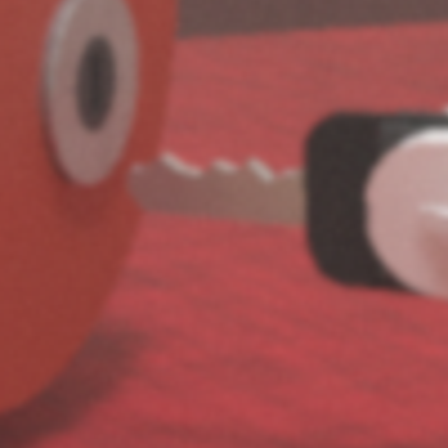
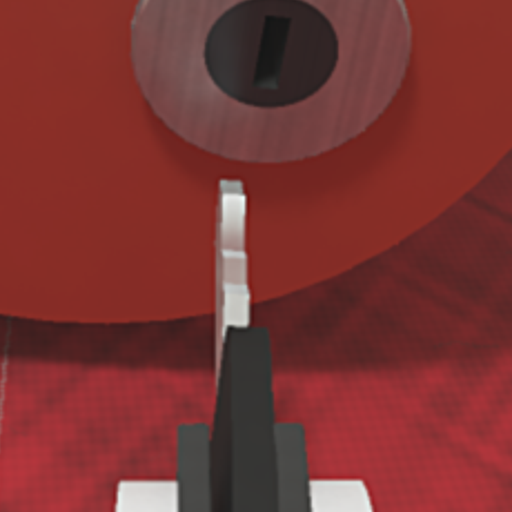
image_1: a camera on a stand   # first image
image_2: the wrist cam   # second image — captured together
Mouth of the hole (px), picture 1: [96, 83]
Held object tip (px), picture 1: [130, 179]
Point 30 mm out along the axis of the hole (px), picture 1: [274, 100]
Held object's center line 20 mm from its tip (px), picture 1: [249, 190]
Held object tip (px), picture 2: [229, 191]
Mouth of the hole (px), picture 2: [271, 52]
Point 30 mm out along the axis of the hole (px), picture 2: [291, 243]
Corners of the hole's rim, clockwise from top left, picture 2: [265, 14], [291, 17], [277, 89], [251, 86]
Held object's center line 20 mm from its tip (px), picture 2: [232, 325]
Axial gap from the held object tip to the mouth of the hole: 7 mm
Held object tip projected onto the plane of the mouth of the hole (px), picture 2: [227, 148]
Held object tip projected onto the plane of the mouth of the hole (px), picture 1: [87, 175]
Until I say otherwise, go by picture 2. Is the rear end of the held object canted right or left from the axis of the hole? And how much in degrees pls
0.9° left
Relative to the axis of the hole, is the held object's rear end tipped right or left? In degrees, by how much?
0.9° left
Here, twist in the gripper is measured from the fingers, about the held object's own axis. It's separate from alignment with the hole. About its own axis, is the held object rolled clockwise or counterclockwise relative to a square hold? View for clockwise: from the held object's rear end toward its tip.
Clockwise
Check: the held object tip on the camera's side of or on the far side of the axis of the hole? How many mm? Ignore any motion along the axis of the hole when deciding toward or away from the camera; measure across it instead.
13 mm to the far side
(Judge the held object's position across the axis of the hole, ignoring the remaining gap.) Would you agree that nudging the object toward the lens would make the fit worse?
No
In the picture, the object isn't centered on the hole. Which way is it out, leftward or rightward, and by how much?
Leftward, 6 mm
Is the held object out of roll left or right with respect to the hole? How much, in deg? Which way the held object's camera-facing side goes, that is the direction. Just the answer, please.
2.9° left
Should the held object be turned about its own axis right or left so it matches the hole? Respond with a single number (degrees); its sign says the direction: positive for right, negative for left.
+2.9
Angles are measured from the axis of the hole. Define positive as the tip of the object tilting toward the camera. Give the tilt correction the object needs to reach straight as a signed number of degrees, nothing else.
1.9
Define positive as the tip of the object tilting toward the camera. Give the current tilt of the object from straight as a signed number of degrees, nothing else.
-1.9
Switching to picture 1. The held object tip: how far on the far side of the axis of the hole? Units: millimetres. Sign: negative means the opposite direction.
0
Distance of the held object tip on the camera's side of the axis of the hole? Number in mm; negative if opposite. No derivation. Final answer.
0
